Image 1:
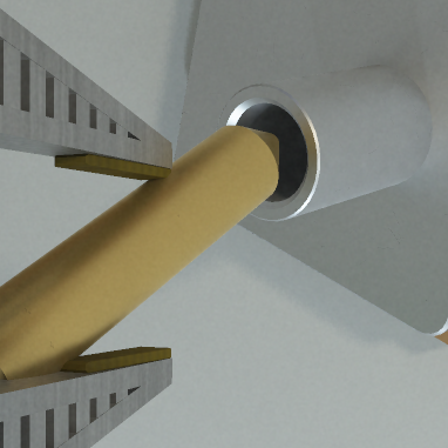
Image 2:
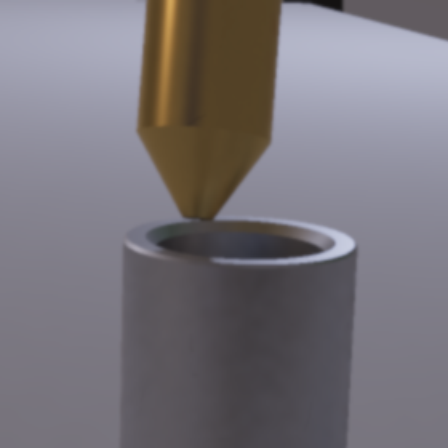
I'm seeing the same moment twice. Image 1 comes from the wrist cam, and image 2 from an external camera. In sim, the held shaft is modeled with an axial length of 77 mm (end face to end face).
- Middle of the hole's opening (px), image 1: [263, 154]
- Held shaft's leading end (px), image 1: [271, 141]
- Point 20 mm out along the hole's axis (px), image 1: [193, 170]
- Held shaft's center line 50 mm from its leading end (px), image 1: [98, 276]
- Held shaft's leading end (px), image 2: [197, 218]
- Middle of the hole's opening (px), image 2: [240, 238]
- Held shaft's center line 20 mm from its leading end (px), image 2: [210, 47]
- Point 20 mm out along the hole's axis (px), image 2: [247, 67]
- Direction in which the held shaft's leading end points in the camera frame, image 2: [-0.08, 1.00, -0.01]
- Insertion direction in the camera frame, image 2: [-0.05, 0.96, 0.28]
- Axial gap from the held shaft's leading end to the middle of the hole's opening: 2 mm
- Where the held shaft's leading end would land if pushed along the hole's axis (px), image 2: [197, 239]
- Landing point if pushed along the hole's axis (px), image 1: [279, 139]
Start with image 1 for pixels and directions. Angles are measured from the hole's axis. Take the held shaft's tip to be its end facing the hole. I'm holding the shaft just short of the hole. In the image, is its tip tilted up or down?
Up
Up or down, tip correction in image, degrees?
Down 17°
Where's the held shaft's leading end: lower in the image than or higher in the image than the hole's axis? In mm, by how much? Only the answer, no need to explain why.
Higher, 2 mm
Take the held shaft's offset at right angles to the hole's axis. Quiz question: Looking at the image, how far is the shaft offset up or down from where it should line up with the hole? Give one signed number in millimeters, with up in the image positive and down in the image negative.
+2 mm
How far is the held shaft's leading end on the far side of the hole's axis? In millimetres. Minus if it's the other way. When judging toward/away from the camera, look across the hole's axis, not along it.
-5
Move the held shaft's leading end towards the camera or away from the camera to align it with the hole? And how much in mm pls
Away, 5 mm
